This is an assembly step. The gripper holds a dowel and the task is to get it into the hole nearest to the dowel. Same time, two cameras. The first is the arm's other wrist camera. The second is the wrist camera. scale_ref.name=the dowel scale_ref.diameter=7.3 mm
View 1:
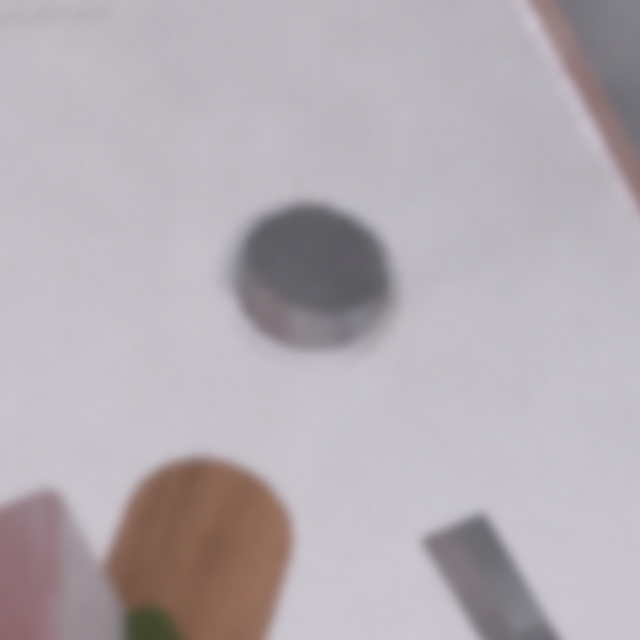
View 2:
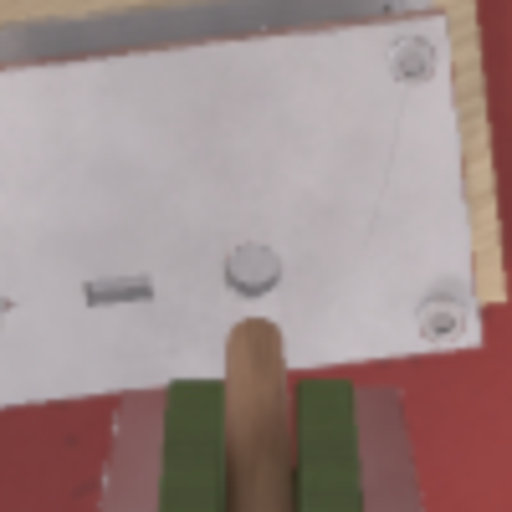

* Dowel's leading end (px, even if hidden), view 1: (211, 522)
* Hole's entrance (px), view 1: (308, 287)
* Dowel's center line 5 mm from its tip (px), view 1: (191, 583)
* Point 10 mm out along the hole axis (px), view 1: (277, 388)
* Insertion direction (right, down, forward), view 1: [0.17, -0.59, 0.79]
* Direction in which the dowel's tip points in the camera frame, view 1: [0.17, -0.57, 0.80]
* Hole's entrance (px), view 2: (253, 273)
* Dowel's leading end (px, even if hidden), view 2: (255, 340)
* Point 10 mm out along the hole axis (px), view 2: (252, 304)
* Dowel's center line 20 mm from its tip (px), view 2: (257, 423)
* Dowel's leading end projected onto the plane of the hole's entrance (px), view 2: (255, 267)
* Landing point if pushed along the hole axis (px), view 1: (288, 286)
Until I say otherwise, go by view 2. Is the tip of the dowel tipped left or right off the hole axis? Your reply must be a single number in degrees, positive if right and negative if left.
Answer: -1.0
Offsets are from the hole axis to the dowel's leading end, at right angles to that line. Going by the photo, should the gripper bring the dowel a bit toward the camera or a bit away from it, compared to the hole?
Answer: A bit away from the camera, 0.9 mm.
